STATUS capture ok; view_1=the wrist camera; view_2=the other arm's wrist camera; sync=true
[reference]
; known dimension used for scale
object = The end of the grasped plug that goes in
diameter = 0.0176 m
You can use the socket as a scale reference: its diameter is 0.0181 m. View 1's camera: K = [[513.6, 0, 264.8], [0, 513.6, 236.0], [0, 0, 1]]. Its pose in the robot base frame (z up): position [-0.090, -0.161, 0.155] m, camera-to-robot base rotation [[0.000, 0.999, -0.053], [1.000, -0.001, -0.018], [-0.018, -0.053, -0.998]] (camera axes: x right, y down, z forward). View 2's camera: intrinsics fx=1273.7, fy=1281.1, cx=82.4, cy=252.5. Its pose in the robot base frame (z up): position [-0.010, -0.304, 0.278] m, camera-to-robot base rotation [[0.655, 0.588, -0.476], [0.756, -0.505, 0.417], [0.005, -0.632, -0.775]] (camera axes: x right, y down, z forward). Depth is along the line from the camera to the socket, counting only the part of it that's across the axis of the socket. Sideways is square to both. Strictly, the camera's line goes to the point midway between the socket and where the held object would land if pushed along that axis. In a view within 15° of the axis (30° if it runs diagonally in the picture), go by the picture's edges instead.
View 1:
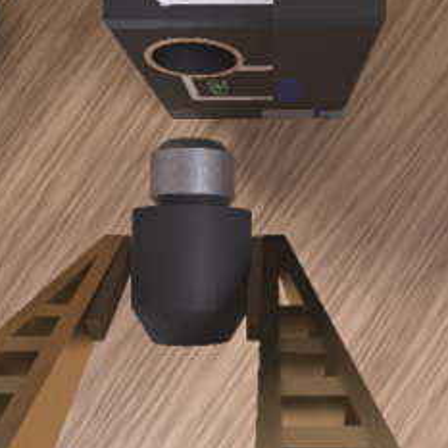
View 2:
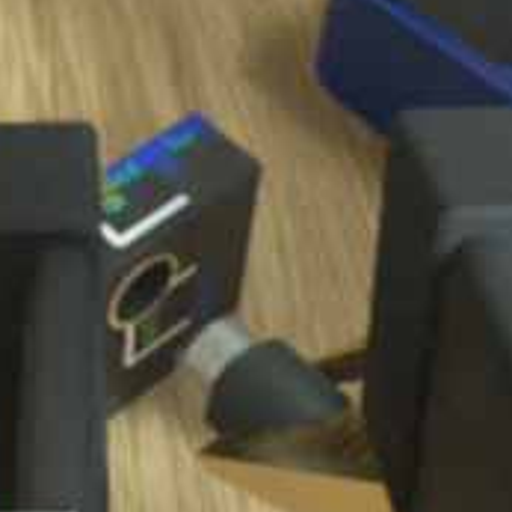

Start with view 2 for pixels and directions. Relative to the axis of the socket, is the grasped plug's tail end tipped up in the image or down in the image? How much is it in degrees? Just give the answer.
0°
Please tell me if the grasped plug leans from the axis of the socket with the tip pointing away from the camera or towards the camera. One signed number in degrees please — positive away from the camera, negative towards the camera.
0
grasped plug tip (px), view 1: [193, 144]
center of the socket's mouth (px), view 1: [194, 59]
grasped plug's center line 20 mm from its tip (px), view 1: [192, 240]
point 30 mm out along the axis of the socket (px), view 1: [193, 201]
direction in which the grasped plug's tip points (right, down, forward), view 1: [0.00, -1.00, 0.05]
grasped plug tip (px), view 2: [199, 341]
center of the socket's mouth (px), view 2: [143, 291]
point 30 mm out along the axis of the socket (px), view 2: [238, 376]
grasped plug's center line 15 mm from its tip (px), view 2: [248, 385]
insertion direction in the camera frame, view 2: [-0.65, -0.59, 0.48]
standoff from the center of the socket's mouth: 18.1 mm
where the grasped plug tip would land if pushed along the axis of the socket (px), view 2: [143, 291]
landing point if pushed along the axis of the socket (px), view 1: [194, 59]
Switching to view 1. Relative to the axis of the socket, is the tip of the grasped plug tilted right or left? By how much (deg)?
0°
